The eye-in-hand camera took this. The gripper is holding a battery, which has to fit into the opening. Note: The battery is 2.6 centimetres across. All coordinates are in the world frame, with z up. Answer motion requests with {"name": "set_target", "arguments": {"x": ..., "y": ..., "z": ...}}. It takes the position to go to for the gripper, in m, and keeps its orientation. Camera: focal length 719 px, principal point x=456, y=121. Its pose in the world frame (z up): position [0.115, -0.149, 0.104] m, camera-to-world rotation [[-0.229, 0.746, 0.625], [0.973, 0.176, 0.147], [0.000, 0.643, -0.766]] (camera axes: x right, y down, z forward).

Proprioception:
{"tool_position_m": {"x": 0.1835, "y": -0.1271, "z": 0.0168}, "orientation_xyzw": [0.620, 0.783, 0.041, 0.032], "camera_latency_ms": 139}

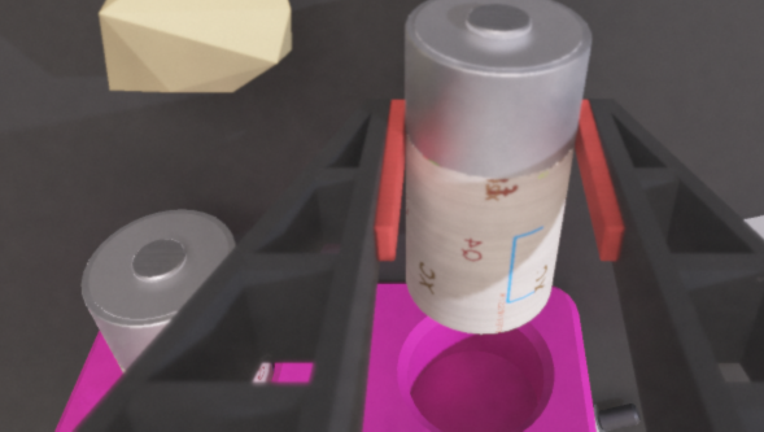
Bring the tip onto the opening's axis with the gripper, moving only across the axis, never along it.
{"name": "set_target", "arguments": {"x": 0.1835, "y": -0.1271, "z": 0.0168}}
